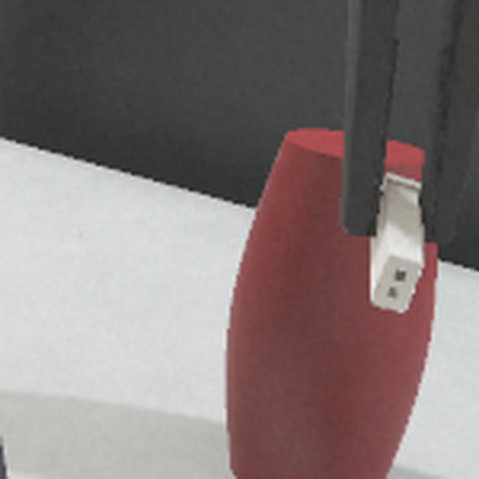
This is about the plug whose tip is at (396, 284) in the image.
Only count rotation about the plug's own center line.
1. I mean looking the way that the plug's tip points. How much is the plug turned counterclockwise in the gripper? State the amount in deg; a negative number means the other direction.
9
